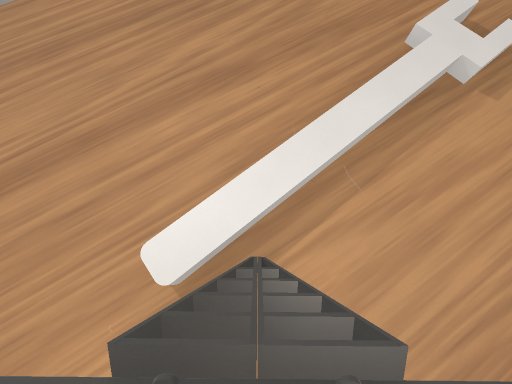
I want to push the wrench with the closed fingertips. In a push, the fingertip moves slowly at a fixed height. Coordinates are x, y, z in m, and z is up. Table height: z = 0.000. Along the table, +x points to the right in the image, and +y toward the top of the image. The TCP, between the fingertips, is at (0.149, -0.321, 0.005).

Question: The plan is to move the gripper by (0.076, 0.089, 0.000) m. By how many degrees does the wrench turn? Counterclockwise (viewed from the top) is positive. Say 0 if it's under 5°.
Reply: 0
